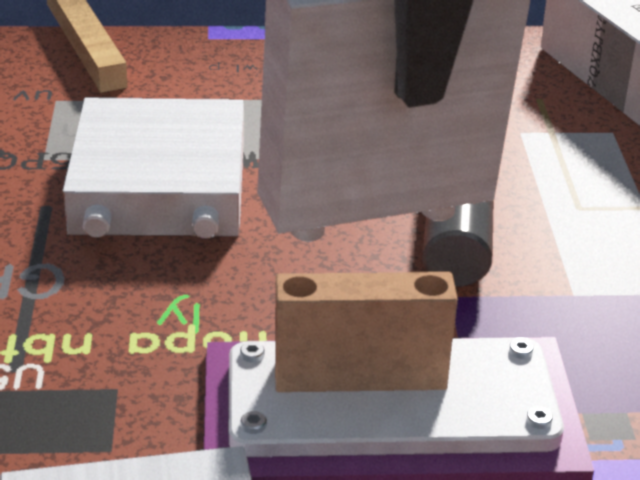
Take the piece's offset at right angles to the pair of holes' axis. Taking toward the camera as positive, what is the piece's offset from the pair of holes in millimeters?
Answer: 5.6 mm
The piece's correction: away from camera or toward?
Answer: Away from the camera.
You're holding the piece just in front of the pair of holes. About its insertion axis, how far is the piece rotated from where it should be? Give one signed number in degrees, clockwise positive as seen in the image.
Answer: -16°
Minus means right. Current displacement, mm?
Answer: -0.9 mm
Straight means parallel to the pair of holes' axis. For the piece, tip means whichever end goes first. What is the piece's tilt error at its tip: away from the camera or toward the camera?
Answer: The tip is off by 2° away from the camera.
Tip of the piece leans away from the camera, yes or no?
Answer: Yes
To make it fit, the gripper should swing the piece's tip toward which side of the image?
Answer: Right
